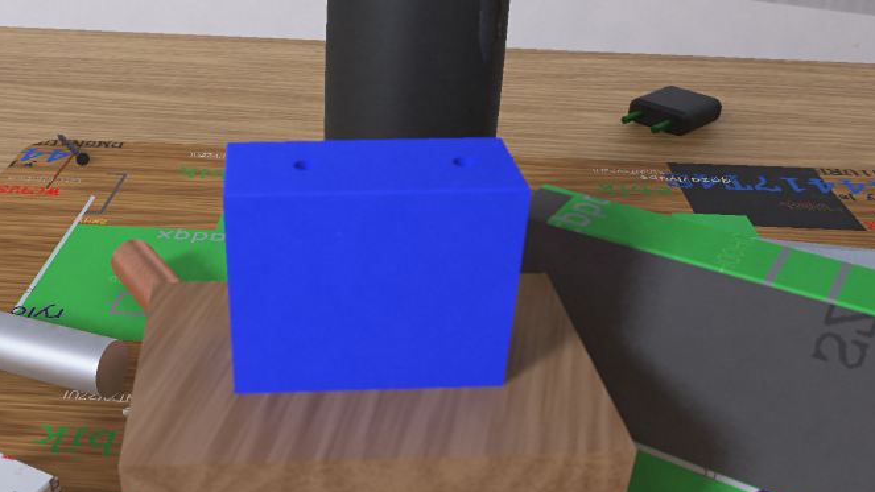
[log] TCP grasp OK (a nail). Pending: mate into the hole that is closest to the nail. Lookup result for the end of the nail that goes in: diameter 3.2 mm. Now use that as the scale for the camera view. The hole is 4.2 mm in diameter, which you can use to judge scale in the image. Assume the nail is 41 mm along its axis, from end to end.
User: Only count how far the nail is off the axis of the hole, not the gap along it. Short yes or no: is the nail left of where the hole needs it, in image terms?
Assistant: No
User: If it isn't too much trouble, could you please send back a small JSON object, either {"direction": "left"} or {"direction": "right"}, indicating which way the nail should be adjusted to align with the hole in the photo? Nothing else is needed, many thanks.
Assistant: {"direction": "left"}
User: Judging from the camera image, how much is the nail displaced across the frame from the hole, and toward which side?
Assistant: 2.1 mm toward the right
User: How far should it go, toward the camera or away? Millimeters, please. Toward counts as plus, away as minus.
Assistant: -1.0 mm
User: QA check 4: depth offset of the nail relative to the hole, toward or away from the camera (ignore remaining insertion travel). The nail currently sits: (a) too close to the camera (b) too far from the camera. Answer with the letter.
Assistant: a
